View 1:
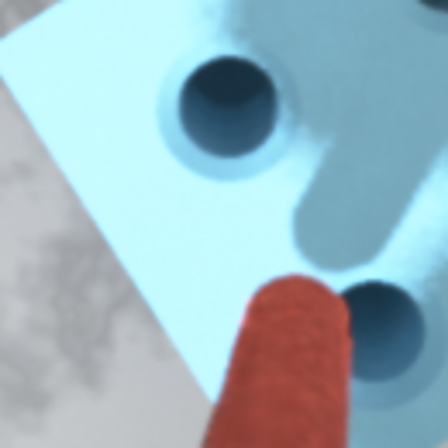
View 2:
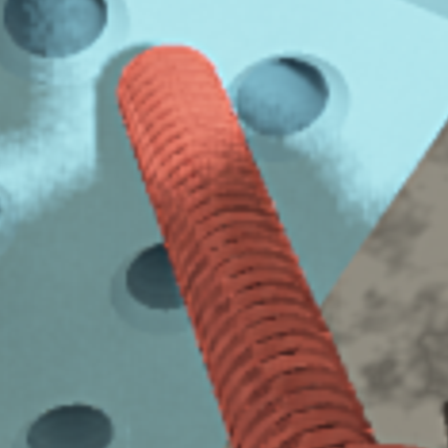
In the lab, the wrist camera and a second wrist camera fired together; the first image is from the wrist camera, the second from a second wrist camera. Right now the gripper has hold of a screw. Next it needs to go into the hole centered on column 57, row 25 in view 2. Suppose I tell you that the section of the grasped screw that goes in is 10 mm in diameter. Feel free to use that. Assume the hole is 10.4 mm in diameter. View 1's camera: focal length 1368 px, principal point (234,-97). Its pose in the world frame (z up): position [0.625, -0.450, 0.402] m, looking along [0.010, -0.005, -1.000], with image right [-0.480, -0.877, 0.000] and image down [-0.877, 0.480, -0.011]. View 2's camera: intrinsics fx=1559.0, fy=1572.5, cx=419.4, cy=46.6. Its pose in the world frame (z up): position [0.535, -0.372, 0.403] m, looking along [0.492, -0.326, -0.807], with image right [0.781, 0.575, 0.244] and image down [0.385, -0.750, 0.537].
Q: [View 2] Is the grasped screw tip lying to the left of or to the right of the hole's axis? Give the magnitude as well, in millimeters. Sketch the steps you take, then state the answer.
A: Tip at (166,85), hole at (57,25)
Gap along the axis ≈ 12.0 mm
Pushed straight in, it lands at (153,19)
Its miss has a component of 96.0 px right
Scale that way ≈ 10.07 px/mm
Offset = 96.0 / 10.07 = 9.5 mm
=> 9.5 mm right
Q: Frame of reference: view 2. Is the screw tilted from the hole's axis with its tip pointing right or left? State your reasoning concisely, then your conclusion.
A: Tip at (166,85)
30 mm back along its center line: (242,284)
If it were straight, that would be at (208,295)
The difference has a component of 34.9 px right
At about 12.57 px/mm, that's 34.9 / 12.57 = 2.8 mm
Its tail end leans asin(2.8 / 30) = 5° that way, so its tip points left
=> Left
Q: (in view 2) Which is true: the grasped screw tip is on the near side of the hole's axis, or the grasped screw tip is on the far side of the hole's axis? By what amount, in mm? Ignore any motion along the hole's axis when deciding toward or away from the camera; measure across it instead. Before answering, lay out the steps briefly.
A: View 2: tip at (166,85), hole at (57,25)
View 1: tip at (296,325), hole at (375,337)
Let g be the gap along the axis, d the offset away from view 2's camera, and s the offset to the right in view 2
s ≈ 9.5 mm
In view 2 it looks 6.7 mm out along the axis: 0.53 g + 0.85 d - 0.05 s = 6.7
In view 1 it looks -3.1 mm out along the axis: 0.31 g - 0.7 d - 0.64 s = -3.1
Solving: g = 11.9 mm, d = 1.0 mm
=> 1.0 mm to the far side
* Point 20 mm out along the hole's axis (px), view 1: (400,410)
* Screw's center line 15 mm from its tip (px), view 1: (287,377)
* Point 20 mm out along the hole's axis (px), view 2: (69,143)
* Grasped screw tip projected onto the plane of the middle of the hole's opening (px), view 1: (290,289)
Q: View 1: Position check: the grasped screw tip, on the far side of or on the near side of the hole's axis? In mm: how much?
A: 6.6 mm to the near side
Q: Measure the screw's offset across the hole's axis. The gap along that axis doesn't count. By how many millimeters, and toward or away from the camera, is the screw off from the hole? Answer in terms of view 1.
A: 6.6 mm toward the camera.
